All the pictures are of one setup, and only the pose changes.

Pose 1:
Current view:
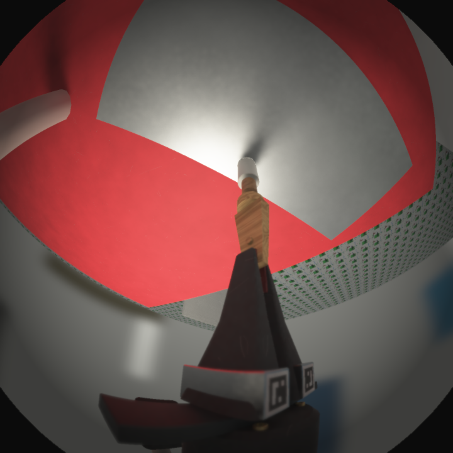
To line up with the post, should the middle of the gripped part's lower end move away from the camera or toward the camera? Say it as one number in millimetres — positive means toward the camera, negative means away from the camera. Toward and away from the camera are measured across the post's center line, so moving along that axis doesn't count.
0.0

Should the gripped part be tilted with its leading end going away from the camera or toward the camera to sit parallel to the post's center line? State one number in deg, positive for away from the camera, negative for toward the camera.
0

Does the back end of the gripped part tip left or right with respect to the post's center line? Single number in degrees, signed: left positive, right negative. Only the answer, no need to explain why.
0

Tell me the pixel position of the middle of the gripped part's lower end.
(250, 202)

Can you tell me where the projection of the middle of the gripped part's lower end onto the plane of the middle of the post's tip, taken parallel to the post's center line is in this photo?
(250, 195)

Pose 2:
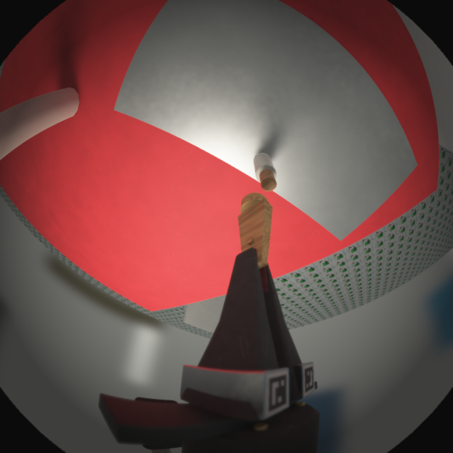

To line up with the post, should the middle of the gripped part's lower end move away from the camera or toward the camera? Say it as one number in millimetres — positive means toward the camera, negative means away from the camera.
5.3

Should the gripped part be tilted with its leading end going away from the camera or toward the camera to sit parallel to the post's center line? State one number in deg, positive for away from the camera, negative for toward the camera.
1

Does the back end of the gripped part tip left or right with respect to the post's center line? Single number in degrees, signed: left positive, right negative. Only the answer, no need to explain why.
3

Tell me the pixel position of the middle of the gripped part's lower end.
(254, 203)

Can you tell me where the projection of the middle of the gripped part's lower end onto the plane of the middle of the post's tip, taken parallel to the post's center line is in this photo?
(253, 193)

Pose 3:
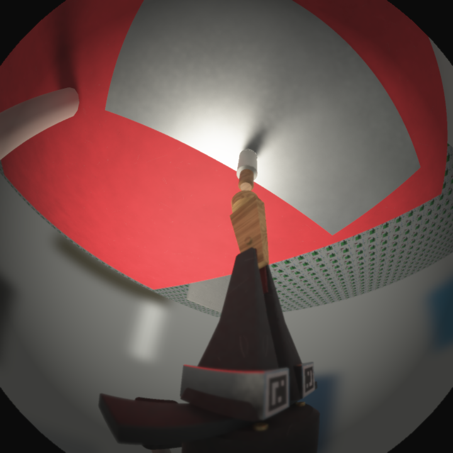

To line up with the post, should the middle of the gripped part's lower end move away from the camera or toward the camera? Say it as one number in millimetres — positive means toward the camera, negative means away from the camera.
-0.1

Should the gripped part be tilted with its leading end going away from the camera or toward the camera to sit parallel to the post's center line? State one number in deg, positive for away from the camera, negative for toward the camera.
-3

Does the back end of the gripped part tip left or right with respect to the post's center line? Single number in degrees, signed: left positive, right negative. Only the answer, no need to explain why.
-10

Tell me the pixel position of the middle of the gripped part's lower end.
(245, 201)

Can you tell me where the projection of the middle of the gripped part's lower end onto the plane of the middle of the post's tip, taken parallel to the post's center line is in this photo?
(246, 187)

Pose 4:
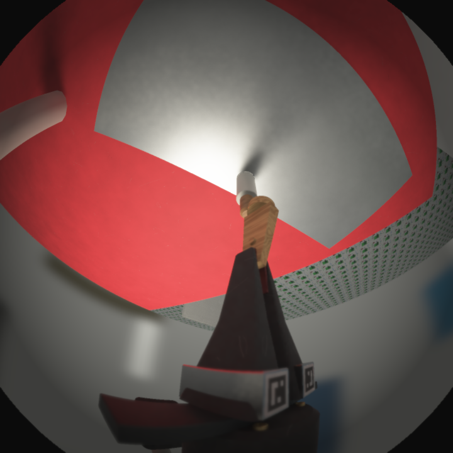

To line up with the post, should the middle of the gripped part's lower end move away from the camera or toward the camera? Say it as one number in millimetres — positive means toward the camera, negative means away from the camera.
-8.5

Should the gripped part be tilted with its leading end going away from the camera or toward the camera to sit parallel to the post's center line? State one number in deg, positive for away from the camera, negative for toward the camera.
-5

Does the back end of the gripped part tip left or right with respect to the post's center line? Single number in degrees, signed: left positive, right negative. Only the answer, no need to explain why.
10

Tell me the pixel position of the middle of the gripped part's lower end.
(261, 207)

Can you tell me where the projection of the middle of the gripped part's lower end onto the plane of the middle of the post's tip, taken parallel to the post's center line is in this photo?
(261, 205)

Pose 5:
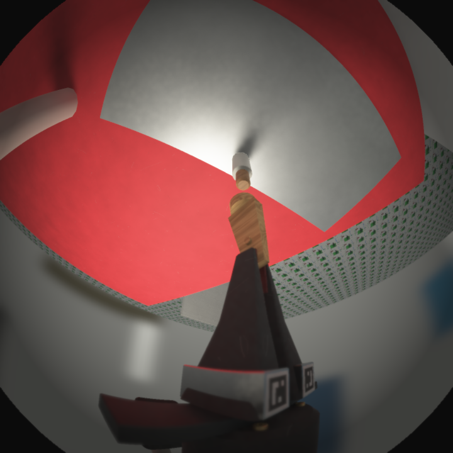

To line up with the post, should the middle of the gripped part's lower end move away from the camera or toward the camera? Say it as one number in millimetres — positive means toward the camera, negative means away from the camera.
0.8

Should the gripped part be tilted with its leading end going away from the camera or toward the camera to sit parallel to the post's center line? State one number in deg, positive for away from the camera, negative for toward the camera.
-1

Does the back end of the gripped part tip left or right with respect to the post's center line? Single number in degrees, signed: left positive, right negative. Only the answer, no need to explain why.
-6

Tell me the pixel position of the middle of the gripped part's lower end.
(243, 203)

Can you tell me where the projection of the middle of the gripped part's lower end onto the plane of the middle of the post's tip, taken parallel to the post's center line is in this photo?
(241, 185)

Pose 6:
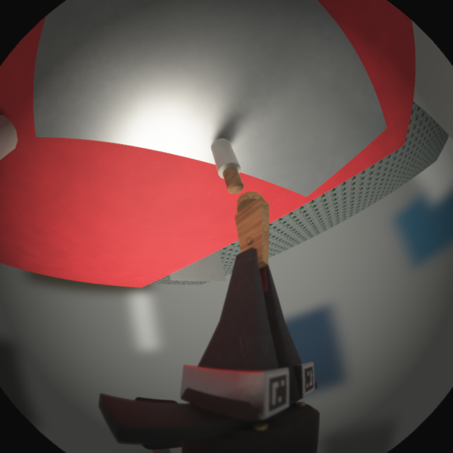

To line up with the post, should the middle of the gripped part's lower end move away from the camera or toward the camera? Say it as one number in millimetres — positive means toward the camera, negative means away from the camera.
6.3

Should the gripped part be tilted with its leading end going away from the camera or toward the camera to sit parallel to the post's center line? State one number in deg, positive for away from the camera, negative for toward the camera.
-22

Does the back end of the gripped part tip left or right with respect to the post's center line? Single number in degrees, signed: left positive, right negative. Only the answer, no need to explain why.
10

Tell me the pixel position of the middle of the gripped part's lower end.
(250, 202)

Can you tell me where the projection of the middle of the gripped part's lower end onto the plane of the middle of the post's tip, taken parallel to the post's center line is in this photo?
(246, 191)

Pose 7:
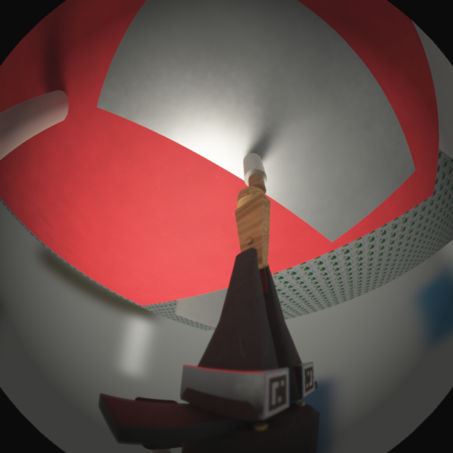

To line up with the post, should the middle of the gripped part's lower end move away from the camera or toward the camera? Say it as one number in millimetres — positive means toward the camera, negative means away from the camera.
0.1

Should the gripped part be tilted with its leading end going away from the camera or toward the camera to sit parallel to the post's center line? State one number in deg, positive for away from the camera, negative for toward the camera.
6

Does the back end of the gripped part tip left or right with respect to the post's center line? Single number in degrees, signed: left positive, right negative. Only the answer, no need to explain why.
1

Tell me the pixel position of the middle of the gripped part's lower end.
(251, 197)

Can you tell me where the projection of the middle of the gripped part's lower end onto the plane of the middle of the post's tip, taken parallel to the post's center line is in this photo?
(250, 193)

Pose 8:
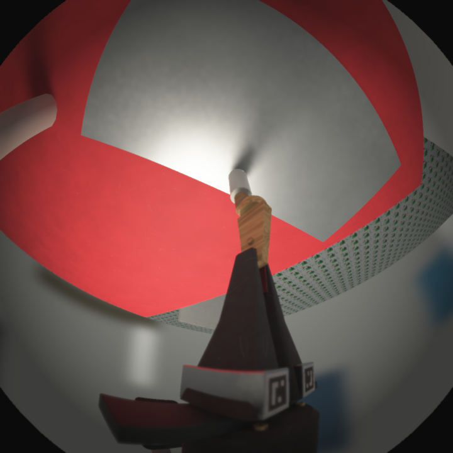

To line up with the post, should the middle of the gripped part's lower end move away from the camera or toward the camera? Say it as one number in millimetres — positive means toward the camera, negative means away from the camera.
-4.8

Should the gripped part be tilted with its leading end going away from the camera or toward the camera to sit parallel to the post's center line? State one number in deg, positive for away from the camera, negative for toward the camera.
-6

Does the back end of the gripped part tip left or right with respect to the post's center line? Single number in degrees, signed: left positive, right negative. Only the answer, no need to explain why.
7

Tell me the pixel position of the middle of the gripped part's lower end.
(253, 206)

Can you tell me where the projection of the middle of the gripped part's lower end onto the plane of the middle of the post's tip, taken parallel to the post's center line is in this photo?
(253, 205)
